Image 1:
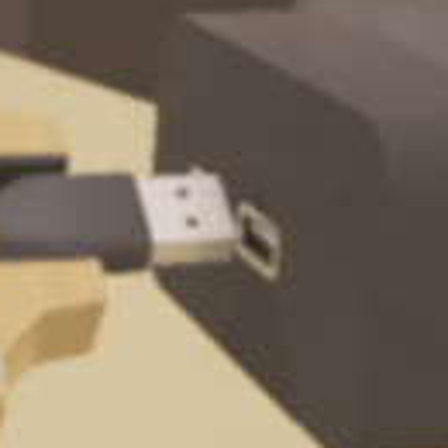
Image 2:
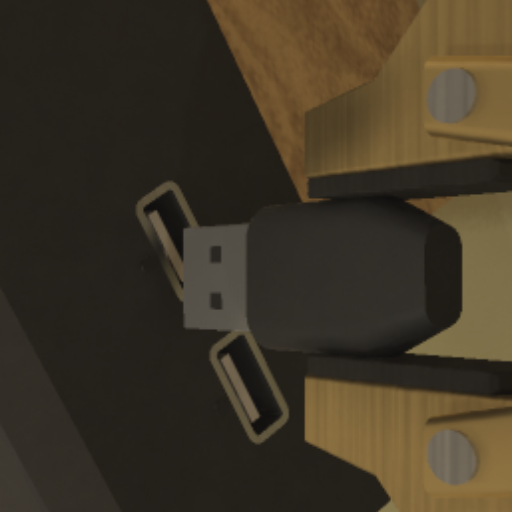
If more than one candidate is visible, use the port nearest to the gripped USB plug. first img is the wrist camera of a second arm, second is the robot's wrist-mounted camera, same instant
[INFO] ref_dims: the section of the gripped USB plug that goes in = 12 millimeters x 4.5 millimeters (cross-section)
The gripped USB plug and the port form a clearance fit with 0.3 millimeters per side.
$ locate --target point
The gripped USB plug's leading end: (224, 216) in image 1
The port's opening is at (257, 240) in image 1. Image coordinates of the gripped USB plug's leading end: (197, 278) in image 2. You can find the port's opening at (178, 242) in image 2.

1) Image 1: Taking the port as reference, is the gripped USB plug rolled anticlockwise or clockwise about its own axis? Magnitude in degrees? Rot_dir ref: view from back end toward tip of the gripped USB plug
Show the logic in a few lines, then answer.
Across its tip, its midline runs from (213, 185) to (235, 248)
Matched to the port, that would run from (210, 205) to (238, 228)
So it's rolled about 31° clockwise
Answer: 31° clockwise

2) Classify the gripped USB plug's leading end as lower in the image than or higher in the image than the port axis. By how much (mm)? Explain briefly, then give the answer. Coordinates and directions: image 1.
Tip at (224, 216), port at (257, 240)
Gap along the axis ≈ 3.6 mm
Pushed straight in, it lands at (249, 215)
Its miss has a component of 24.7 px toward the top of the picture
Scale that way ≈ 7.33 px/mm
Offset = 24.7 / 7.33 = 3.4 mm
Answer: 3.4 mm higher

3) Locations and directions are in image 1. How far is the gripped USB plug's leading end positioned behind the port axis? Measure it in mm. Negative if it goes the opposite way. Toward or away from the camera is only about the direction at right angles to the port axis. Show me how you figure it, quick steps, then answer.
Image 1: tip at (224, 216), port at (257, 240)
Image 2: tip at (197, 278), port at (178, 242)
Let g be the gap along the axis, d the offset away from image 1's camera, and s the offset downward in image 1
s ≈ -3.4 mm
In image 1 it looks 4.4 mm out along the axis: 0.93 g + 0.36 d = 4.4
In image 2 it looks 4.4 mm across the axis (down is positive): 0.71 d - 0.7 s = 4.4
Solving: g = 3.6 mm, d = 2.8 mm
Answer: 2.8

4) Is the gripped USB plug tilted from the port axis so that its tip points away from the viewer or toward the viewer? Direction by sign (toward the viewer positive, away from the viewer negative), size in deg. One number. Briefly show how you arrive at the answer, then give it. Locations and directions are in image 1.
If it were straight, the gripped USB plug would be seen about 70° from end-on
It's seen about 71° from end-on
Its back end leans 71 - 70 = 1° away from the viewer, so its tip points toward the viewer
Answer: 1

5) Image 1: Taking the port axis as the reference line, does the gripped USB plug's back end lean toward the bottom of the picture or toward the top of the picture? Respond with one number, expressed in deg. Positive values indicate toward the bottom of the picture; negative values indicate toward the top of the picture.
2
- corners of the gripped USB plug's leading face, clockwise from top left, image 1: (216, 173), (238, 237), (231, 260), (209, 196)
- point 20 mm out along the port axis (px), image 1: (115, 244)
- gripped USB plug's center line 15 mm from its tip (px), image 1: (117, 222)
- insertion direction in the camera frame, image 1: [0.99, -0.04, 0.13]
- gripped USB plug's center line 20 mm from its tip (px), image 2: (331, 276)
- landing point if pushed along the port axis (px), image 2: (177, 278)
